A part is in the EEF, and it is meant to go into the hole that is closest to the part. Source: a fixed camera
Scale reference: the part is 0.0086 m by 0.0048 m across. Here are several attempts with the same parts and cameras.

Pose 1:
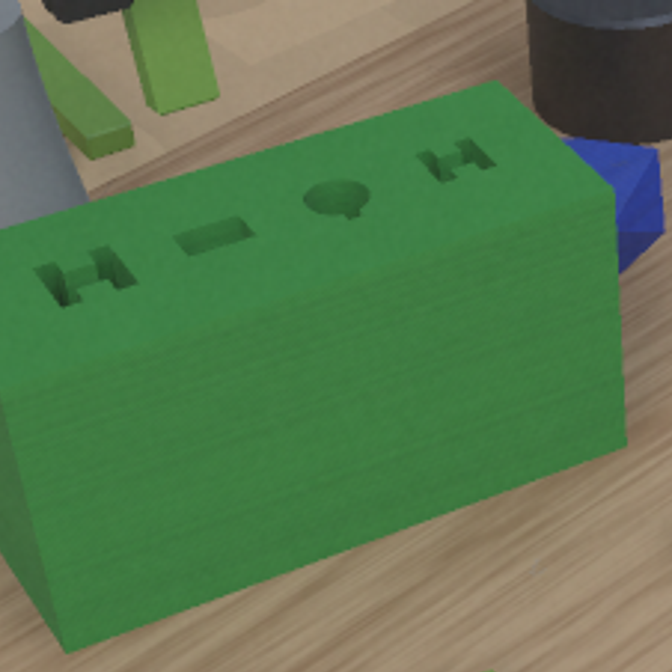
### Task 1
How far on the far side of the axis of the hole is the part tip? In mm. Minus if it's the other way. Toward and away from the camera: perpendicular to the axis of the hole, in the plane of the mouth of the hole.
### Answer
2.7
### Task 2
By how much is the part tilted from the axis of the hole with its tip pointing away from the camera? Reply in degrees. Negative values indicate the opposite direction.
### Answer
-11.3
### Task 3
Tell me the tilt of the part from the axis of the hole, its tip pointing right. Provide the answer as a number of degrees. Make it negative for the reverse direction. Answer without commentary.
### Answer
4.3
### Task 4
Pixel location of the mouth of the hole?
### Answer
(213, 235)

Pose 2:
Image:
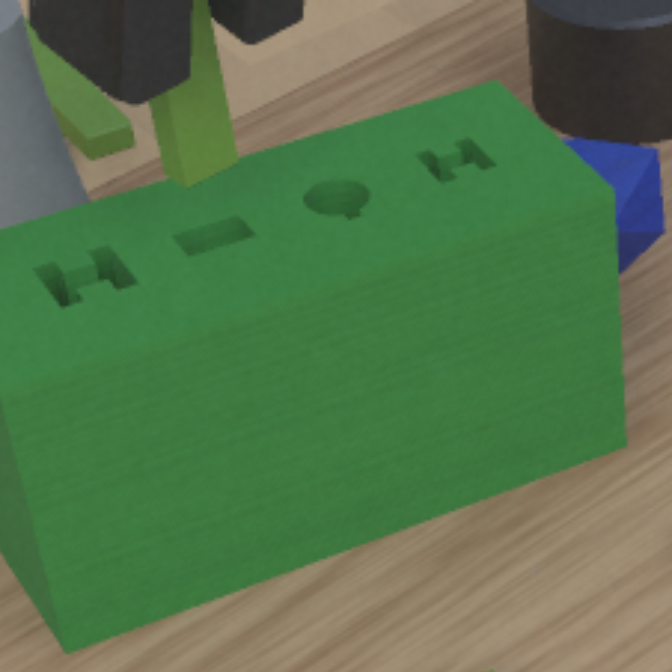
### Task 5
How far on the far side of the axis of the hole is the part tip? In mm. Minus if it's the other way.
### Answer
0.0
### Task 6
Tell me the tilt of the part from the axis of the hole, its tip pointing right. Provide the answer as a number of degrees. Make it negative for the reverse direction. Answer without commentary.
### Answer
1.4
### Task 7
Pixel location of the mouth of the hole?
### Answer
(213, 235)

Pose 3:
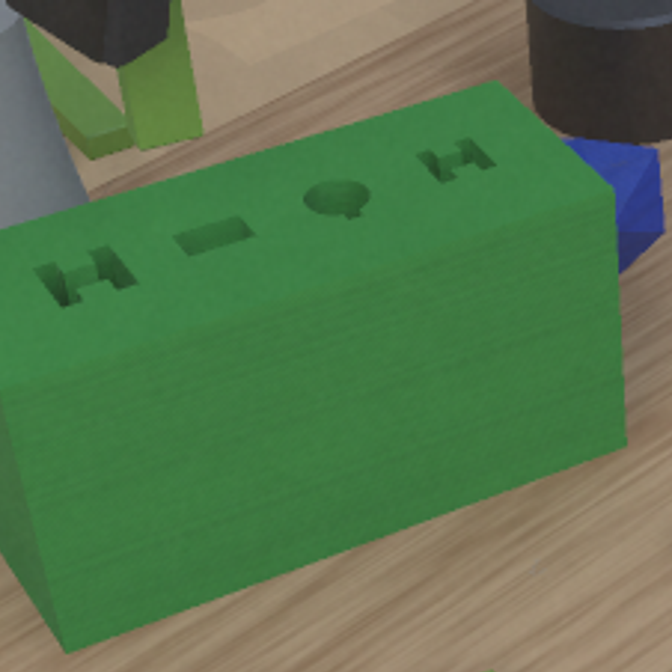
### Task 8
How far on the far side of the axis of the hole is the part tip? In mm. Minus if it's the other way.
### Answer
-1.0
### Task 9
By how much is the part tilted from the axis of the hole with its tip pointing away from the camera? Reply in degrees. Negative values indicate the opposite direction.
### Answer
0.0
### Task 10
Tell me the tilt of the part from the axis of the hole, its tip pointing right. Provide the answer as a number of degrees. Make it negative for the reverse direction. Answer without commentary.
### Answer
0.0
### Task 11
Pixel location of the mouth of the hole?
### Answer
(213, 235)

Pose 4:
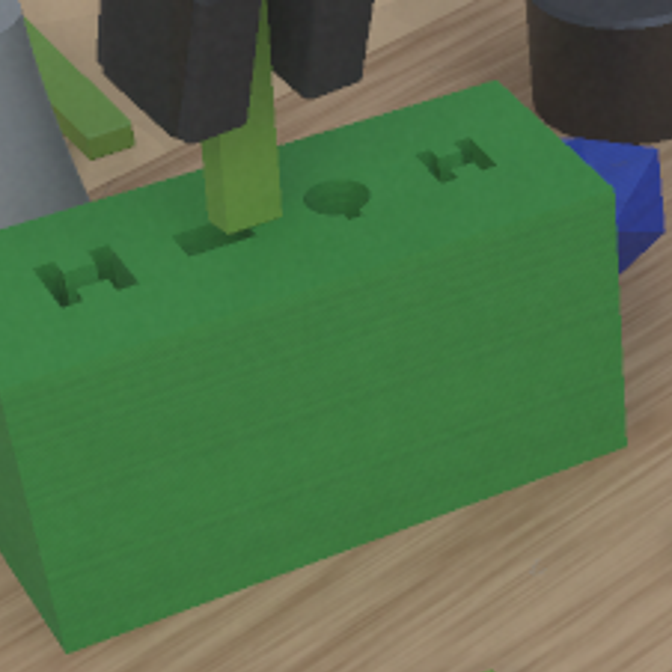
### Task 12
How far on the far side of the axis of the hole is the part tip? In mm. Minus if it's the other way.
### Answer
1.7
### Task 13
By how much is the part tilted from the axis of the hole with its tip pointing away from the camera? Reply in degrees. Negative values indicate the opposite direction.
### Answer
-3.3
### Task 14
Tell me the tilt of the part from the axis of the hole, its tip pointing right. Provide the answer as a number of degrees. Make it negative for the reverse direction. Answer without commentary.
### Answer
-4.2
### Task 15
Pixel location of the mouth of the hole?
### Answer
(213, 235)

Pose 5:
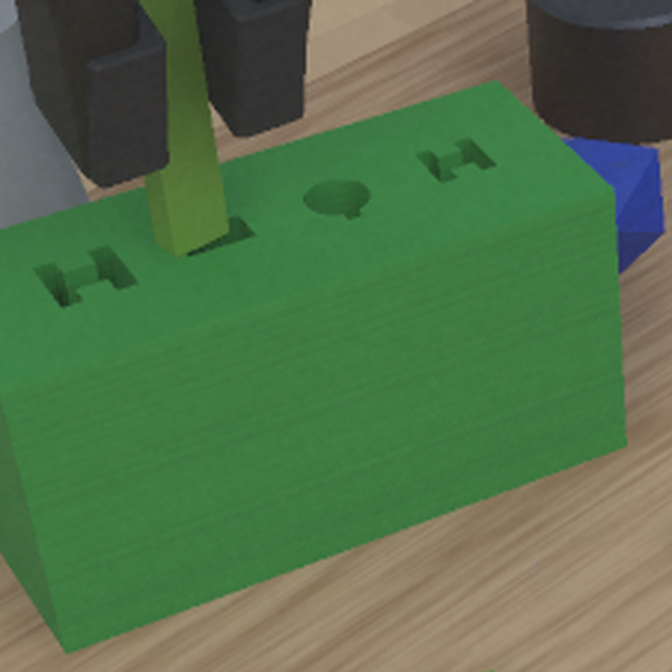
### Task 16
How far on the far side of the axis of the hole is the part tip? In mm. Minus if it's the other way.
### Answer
-0.9
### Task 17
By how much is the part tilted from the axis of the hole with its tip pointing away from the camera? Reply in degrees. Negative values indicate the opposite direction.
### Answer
4.9
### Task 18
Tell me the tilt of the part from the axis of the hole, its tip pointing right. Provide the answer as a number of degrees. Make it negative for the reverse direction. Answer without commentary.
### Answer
-0.6
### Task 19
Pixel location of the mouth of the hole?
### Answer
(213, 235)

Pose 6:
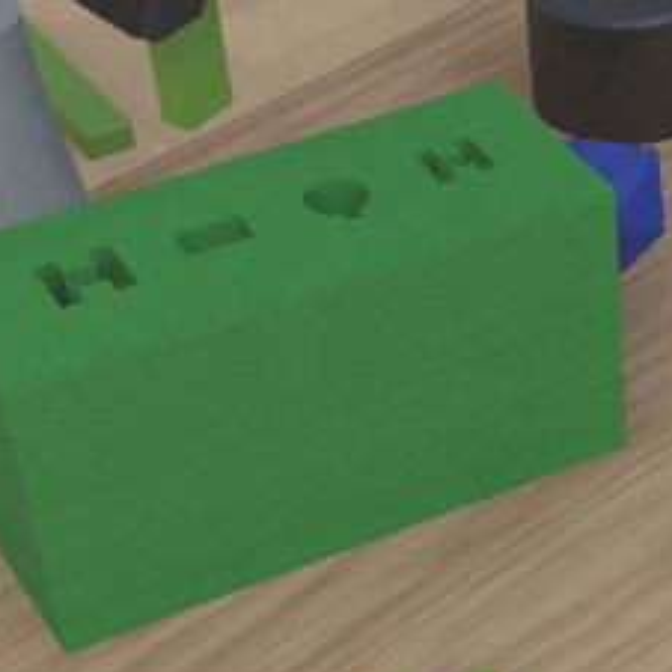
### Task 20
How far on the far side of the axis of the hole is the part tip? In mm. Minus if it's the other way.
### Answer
2.0
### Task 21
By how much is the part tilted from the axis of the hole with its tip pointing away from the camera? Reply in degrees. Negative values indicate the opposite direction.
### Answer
0.0
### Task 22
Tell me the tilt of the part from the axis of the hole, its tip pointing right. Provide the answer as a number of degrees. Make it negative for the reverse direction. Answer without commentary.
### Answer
0.0
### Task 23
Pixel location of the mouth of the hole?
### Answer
(213, 235)

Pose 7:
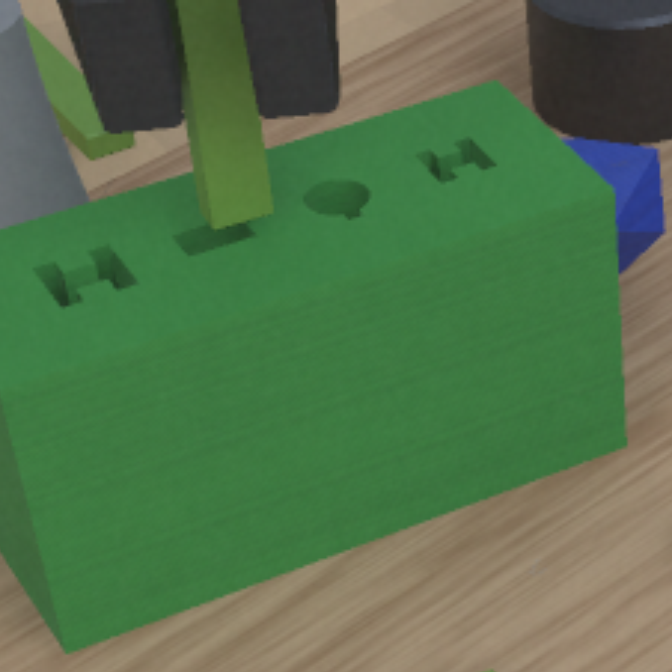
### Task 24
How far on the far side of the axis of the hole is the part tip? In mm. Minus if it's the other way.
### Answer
0.9
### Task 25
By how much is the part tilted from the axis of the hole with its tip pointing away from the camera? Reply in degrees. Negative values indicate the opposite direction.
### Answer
2.0
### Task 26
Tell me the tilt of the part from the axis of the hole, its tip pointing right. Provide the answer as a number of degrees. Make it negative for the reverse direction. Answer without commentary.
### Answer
-0.7
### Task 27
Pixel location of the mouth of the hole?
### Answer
(213, 235)
